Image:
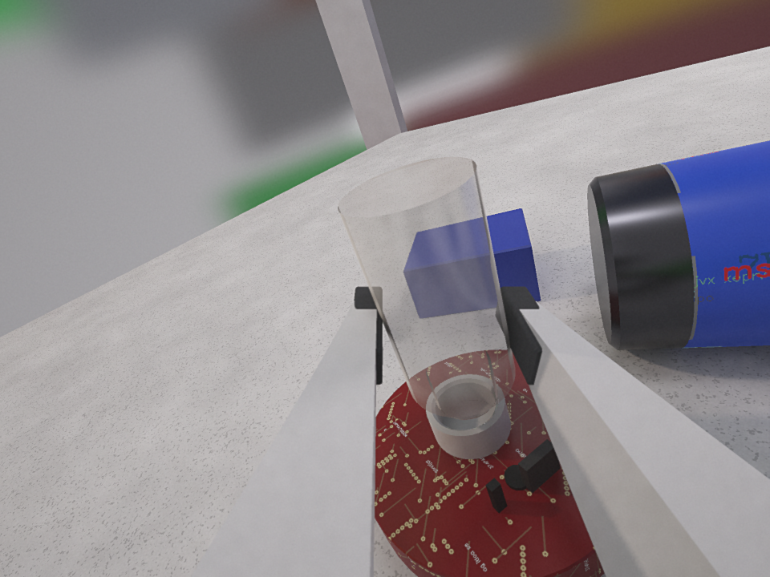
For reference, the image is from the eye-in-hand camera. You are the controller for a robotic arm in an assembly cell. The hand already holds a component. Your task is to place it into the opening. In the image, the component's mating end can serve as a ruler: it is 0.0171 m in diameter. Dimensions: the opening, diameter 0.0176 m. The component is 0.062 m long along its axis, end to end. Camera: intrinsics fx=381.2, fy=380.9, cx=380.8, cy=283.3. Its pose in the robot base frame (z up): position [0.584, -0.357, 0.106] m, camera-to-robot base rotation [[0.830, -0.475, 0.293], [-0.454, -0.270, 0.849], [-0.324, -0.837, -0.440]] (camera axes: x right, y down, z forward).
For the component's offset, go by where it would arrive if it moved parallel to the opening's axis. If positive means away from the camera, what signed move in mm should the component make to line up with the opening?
+2.8 mm
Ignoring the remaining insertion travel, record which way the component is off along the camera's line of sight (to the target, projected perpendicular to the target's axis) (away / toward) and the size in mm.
Toward, 2.8 mm
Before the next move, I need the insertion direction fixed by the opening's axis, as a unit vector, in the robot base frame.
[0.00, 0.00, -1.00]
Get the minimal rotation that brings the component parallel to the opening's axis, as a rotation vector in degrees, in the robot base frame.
[-3, 1, 0]
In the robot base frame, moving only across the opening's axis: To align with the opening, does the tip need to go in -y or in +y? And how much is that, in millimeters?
3.0 mm +y
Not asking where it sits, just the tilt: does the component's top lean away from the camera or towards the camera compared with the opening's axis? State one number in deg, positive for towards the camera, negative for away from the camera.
3.2
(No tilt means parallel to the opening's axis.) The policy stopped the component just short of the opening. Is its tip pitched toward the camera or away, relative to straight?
Its tip is pitched away from the camera.
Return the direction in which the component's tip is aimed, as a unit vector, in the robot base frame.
[0.01, 0.06, -1.00]
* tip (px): [466, 395]
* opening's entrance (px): [464, 402]
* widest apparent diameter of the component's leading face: 59 px
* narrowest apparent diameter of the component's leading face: 46 px
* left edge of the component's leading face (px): [437, 402]
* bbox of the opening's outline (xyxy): [434, 380, 494, 427]
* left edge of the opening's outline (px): [434, 410]
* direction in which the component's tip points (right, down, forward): [0.31, 0.82, 0.49]
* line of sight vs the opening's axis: 43.8 degrees
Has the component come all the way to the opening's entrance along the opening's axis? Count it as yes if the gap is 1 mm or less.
no
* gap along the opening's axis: 5.4 mm
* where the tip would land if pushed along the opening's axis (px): [470, 408]
